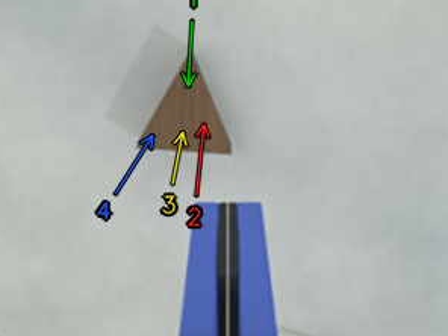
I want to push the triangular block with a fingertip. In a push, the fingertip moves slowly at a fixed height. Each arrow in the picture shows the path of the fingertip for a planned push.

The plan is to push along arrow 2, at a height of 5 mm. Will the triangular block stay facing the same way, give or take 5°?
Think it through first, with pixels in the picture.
The push goes from (196, 195) to (203, 124).
In the picture, it goes mostly up.
The center of mass is at (186, 115).
The push's line passes right of the center of mass.
Pushing up, right of the center of mass, turns it counterclockwise.
Answer: No
